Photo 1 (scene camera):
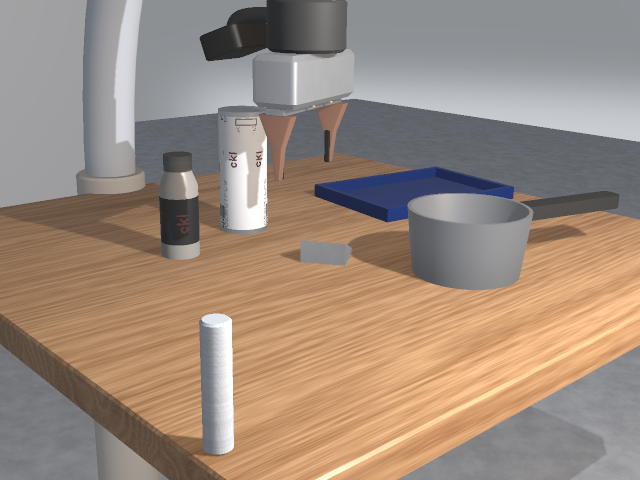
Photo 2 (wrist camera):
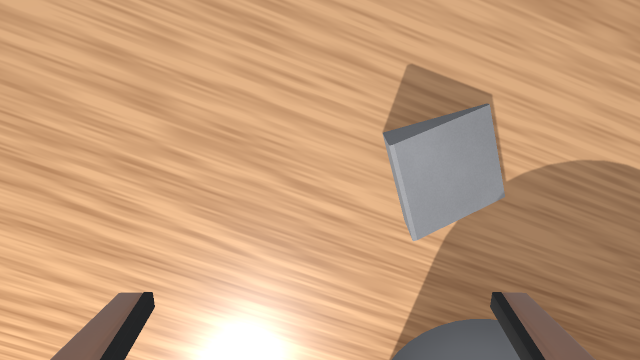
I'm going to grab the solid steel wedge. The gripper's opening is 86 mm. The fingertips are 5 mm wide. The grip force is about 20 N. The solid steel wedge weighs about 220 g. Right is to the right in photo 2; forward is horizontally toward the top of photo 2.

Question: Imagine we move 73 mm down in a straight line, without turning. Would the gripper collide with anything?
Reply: No
